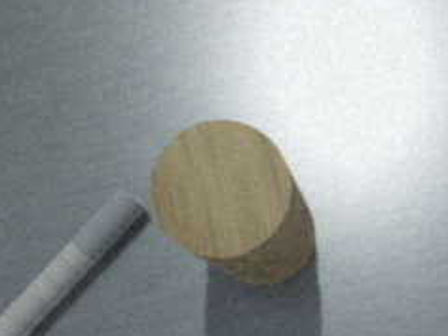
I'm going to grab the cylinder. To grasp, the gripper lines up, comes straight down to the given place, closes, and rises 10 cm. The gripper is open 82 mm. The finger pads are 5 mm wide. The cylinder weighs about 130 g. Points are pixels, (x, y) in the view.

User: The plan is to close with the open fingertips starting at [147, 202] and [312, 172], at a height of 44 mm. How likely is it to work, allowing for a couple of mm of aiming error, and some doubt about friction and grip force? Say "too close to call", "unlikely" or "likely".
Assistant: likely
